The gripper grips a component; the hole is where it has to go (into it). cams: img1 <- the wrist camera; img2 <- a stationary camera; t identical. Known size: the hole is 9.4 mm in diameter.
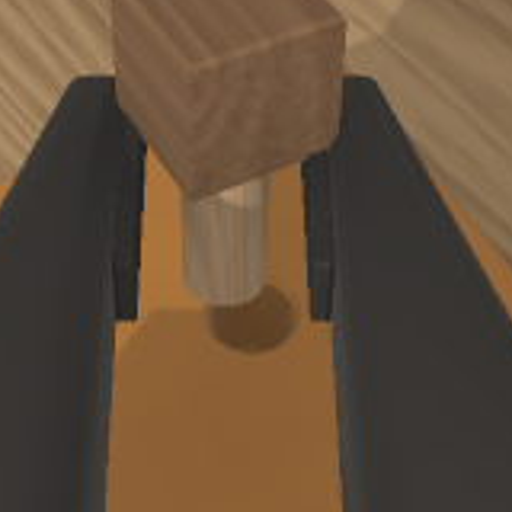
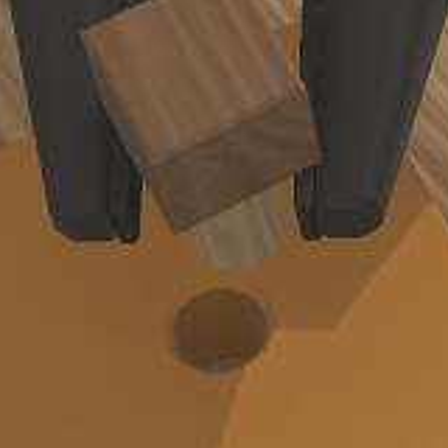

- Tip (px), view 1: (225, 274)
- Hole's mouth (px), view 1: (252, 312)
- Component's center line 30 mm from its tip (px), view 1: (225, 46)
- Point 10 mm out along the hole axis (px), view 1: (252, 259)
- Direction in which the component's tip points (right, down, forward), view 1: [0.00, 0.74, 0.67]
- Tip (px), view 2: (238, 229)
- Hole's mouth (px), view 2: (219, 325)
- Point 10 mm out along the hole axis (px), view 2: (209, 272)
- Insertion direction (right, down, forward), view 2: [0.02, 0.60, 0.80]
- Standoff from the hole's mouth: 12 mm
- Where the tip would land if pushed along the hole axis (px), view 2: (250, 295)
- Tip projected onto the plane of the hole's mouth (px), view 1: (226, 339)

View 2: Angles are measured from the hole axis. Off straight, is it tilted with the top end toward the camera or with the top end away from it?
Top toward

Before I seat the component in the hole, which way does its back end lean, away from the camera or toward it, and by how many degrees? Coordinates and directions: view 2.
Toward the camera, by 6 degrees.

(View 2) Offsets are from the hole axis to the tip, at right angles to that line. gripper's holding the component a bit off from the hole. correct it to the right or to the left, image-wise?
to the left

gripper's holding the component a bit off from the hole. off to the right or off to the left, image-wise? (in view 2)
to the right

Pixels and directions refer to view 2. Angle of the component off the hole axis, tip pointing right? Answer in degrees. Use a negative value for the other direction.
2

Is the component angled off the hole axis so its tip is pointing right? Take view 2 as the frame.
Yes

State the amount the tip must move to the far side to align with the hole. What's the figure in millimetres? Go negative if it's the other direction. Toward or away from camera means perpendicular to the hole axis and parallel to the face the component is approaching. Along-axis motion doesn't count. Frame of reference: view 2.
-3

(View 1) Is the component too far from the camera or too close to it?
Too close to the camera, by 3 mm.
